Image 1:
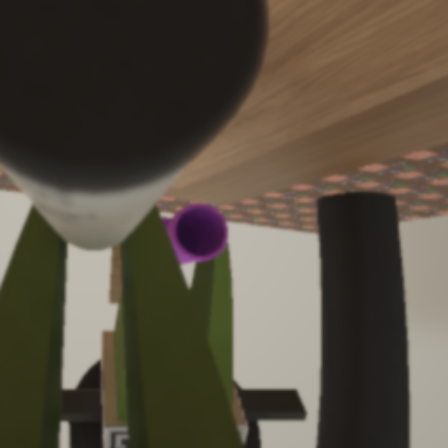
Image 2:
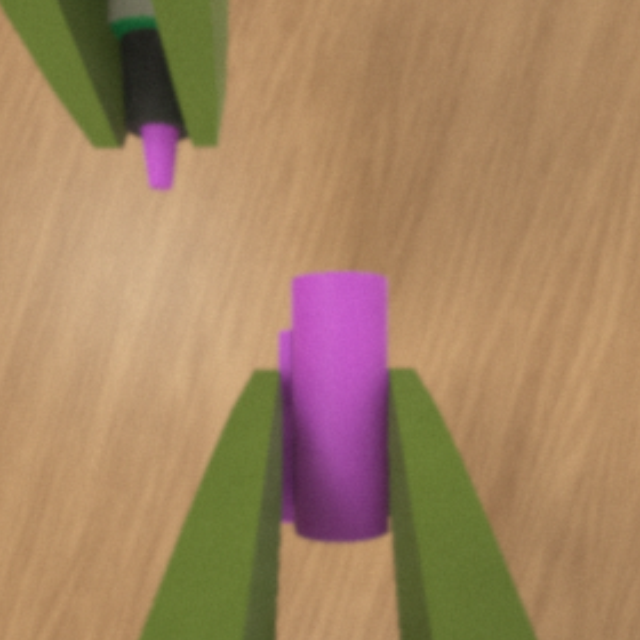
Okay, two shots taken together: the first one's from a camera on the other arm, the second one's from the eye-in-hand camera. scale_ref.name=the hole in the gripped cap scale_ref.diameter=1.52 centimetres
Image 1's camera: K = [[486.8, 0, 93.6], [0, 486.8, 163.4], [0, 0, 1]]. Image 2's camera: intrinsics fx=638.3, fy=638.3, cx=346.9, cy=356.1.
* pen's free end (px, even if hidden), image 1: (94,219)
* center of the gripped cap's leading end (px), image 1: (200,231)
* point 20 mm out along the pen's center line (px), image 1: (94,226)
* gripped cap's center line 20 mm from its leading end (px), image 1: (187,237)
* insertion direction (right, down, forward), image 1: [0.00, -0.22, -0.97]
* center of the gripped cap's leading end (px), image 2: (339,278)
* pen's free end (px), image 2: (161,187)
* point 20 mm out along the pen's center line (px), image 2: (163,294)
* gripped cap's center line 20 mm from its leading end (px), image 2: (340,387)
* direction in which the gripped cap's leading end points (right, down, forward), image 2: [-0.01, -1.00, 0.01]
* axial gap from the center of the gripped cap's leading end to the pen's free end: 18 mm
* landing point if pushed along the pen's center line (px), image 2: (337,182)
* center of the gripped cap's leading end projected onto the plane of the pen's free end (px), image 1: (214,225)

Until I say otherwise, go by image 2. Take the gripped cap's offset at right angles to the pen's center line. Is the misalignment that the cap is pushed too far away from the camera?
No

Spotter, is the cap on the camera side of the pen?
Yes

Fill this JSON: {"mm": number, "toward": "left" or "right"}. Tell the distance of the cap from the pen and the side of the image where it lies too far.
{"mm": 32, "toward": "right"}

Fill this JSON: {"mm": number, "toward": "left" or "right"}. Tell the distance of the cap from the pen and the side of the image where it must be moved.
{"mm": 32, "toward": "left"}
